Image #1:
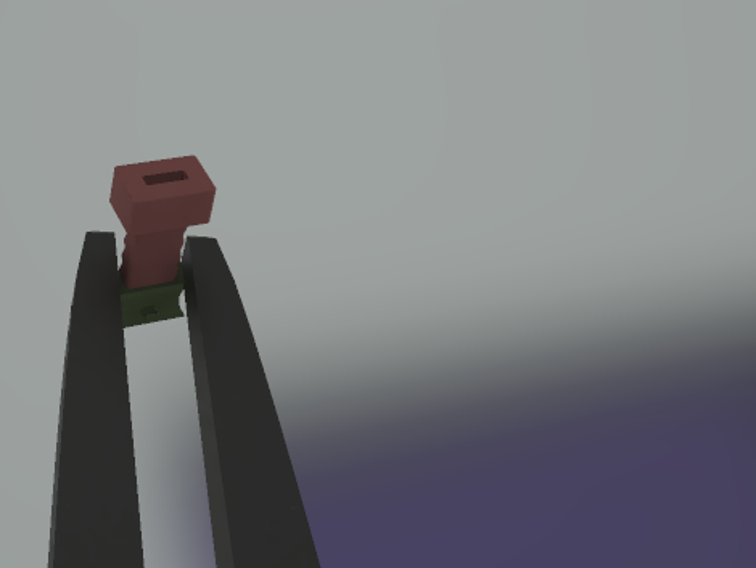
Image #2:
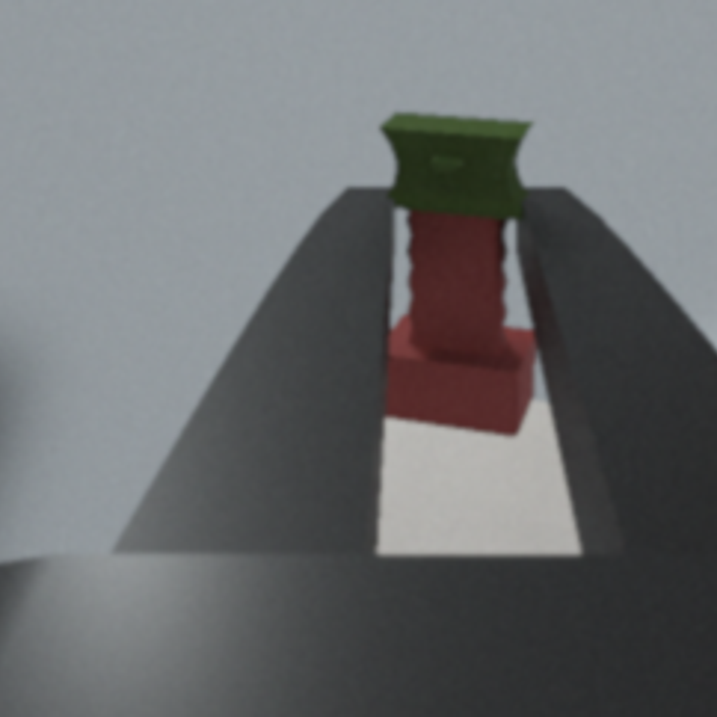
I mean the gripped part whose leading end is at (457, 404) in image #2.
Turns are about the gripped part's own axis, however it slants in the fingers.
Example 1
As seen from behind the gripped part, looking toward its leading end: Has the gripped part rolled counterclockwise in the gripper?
no

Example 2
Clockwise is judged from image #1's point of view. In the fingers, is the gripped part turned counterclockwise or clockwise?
counterclockwise

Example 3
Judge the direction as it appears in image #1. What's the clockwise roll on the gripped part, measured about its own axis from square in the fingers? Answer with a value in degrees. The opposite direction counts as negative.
-17

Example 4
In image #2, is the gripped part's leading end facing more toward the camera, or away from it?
away

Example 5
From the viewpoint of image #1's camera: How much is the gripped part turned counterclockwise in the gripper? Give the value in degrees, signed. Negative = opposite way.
17
